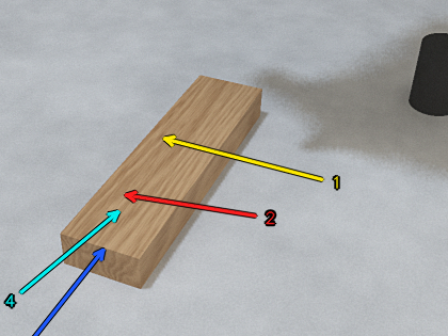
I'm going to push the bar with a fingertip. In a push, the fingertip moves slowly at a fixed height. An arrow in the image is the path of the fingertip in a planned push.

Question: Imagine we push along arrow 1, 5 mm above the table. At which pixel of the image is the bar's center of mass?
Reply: [174, 165]

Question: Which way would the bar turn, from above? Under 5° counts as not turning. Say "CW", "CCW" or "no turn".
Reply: CCW
